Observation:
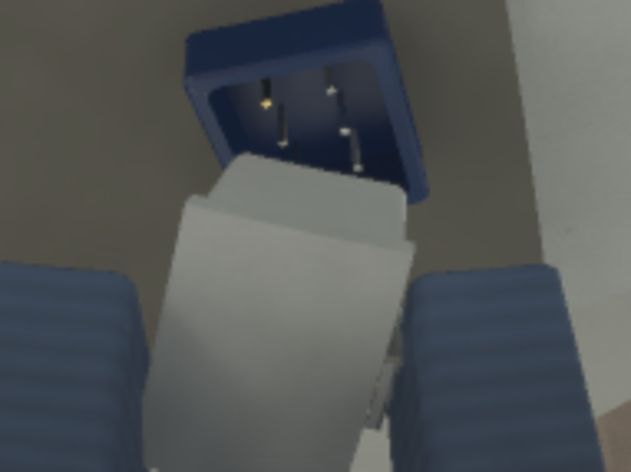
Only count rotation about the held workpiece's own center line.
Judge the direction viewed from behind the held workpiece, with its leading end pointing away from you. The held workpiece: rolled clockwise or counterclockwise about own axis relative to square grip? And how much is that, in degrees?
11 degrees clockwise
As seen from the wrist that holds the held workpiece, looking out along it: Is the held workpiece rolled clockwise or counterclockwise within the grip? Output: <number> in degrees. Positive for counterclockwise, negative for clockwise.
-11
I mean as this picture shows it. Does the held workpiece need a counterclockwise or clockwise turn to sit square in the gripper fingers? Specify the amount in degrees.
11 degrees counterclockwise
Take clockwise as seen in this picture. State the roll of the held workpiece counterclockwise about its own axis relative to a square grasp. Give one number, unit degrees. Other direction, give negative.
-11
